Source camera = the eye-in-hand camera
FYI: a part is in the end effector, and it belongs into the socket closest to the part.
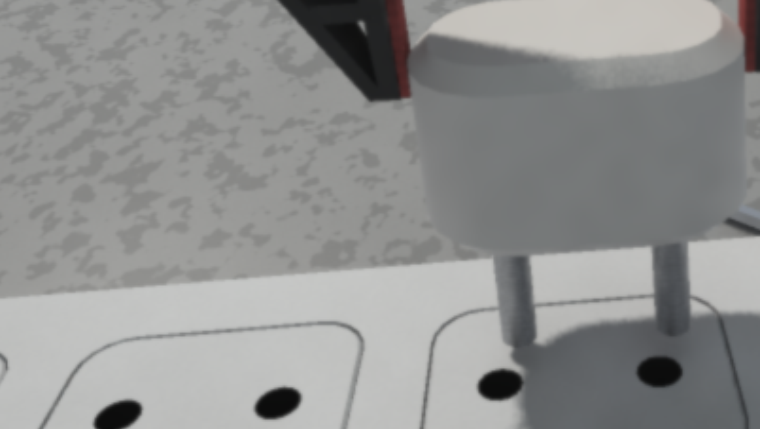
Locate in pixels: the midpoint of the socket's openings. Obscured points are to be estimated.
x=579, y=378

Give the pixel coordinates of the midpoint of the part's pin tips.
x=596, y=333

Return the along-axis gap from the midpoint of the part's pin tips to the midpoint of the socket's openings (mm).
1.7

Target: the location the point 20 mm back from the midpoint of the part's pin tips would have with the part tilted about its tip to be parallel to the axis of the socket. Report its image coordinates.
x=585, y=192

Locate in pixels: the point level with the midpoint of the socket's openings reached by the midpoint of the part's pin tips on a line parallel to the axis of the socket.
x=597, y=344

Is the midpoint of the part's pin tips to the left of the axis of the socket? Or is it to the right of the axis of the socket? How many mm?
2.5 mm right

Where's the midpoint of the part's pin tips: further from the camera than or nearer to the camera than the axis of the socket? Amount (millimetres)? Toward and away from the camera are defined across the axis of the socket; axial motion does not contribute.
5.7 mm further

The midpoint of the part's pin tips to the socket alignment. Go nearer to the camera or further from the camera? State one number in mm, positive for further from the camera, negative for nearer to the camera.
-5.7

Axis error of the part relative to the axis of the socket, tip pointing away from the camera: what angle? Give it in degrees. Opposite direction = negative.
-1

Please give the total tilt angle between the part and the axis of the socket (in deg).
1
